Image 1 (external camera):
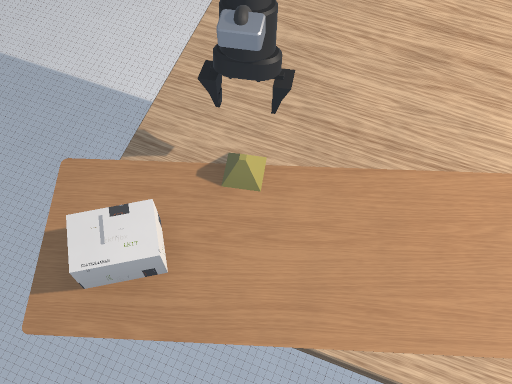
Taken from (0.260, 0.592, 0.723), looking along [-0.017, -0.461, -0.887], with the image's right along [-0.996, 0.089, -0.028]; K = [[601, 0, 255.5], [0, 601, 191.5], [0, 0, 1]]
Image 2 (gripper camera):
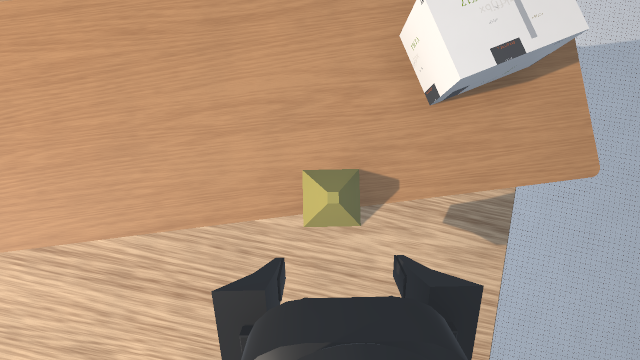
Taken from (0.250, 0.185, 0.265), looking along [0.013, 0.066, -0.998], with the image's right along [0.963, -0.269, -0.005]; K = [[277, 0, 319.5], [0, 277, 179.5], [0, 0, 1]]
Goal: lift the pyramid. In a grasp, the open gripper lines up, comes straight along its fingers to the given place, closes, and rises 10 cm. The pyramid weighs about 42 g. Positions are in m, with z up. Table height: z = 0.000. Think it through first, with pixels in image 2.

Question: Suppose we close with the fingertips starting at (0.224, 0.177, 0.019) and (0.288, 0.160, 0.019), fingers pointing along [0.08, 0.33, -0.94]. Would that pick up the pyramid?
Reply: Open fingertips: (295, 216) and (370, 214)
Their height above the table: 0.019 m
Way in: clear.
The fingers overlap it by 0.007 m from their tips.
They meet a corner or a slope.
That's too steep for friction to hold.
Answer: No.
